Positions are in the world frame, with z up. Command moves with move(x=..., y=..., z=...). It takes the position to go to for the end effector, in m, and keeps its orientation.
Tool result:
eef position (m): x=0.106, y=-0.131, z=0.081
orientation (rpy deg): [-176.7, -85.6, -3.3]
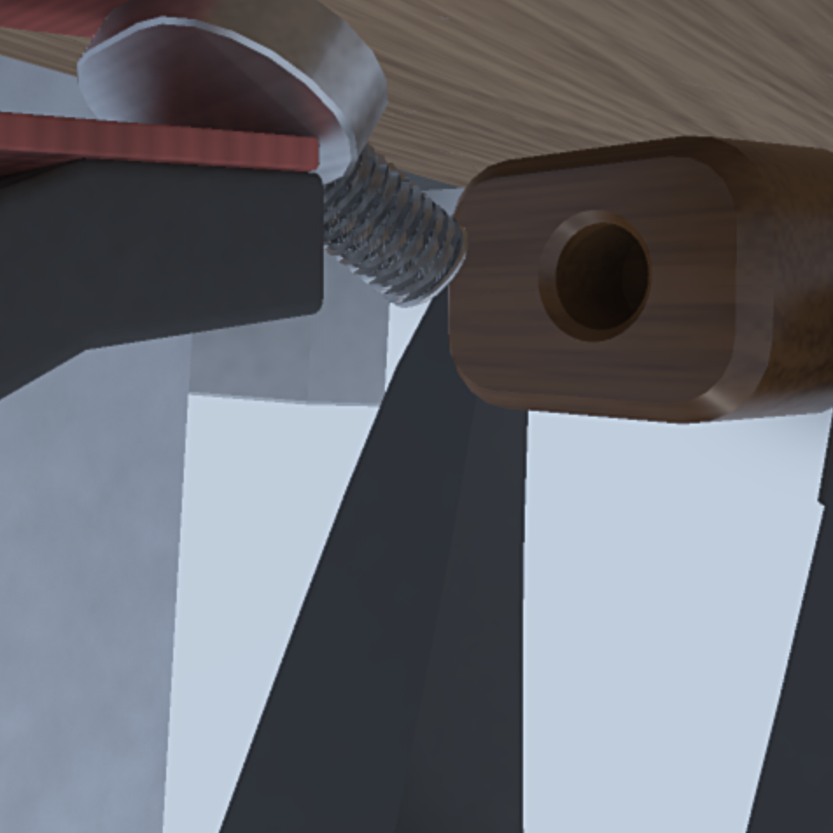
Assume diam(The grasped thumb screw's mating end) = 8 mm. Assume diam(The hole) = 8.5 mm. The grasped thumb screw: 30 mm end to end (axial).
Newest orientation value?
[-176.7, -85.6, -3.3]
